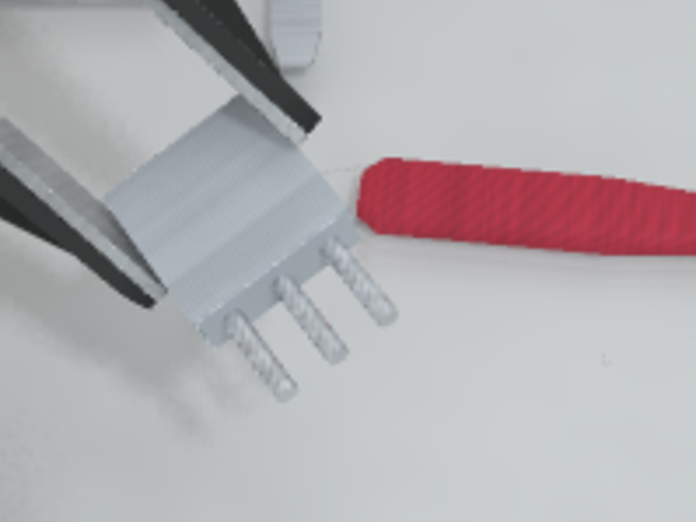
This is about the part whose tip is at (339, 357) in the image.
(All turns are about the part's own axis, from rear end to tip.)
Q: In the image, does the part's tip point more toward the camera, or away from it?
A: Toward

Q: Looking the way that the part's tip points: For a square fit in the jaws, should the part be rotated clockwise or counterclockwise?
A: Clockwise

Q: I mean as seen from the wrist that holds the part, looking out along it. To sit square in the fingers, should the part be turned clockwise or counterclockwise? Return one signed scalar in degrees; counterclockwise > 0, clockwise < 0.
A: -14
